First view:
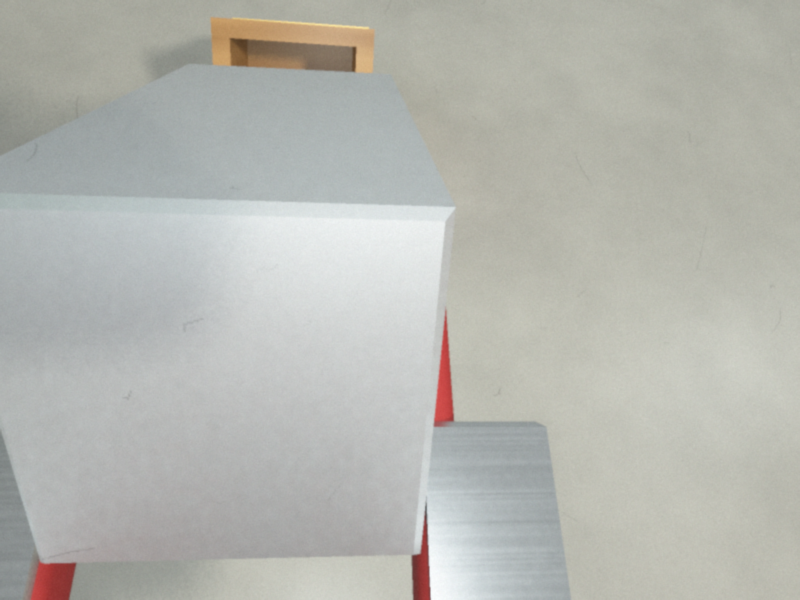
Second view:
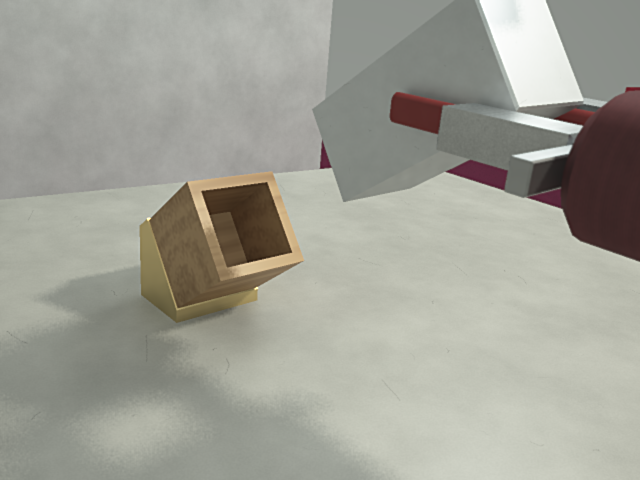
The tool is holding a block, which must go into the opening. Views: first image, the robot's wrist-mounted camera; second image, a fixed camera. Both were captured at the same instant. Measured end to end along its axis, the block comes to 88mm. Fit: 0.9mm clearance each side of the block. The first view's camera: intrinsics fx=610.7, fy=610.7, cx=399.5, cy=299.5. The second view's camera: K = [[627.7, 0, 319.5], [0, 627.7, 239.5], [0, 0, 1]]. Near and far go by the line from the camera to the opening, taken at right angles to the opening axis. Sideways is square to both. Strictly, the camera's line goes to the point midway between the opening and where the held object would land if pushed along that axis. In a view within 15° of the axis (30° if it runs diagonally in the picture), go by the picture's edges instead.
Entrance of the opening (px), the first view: (293, 107)
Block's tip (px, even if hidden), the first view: (293, 166)
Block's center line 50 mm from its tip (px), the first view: (267, 254)
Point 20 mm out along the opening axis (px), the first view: (290, 114)
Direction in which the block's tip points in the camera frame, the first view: [-0.08, -0.46, 0.89]
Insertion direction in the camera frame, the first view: [-0.10, -0.40, 0.91]
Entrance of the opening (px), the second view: (248, 222)
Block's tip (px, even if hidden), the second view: (361, 151)
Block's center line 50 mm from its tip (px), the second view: (446, 100)
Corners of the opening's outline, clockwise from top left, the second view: (201, 190), (267, 181), (292, 252), (226, 267)
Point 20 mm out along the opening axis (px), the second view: (266, 208)
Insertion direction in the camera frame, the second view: [-0.57, 0.33, 0.75]
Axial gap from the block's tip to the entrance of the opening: 91.3 mm
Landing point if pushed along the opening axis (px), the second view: (257, 225)
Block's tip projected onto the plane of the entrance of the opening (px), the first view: (309, 115)
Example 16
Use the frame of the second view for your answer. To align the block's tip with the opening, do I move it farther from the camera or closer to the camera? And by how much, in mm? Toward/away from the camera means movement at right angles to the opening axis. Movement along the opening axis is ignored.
Closer, 4.1 mm
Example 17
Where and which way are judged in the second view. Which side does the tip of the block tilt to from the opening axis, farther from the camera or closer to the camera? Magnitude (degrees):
Farther, 2°
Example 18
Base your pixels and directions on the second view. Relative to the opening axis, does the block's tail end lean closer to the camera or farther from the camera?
Closer
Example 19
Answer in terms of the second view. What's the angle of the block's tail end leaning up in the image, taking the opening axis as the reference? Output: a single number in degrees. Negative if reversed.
-3
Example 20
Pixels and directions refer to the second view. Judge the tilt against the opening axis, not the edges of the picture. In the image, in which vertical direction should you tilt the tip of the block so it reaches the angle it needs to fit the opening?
Down
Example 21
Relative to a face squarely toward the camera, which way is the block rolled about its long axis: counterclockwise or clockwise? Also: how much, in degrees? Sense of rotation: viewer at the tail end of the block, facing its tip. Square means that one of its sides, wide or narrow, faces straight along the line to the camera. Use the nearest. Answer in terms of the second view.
Clockwise, 17°
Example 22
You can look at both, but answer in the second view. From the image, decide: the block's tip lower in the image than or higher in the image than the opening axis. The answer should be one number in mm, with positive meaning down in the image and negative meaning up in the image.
4.2
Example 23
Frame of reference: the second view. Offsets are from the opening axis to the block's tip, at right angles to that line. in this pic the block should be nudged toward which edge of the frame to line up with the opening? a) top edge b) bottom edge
a
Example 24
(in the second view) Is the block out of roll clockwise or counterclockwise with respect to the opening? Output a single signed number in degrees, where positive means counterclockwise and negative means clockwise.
1
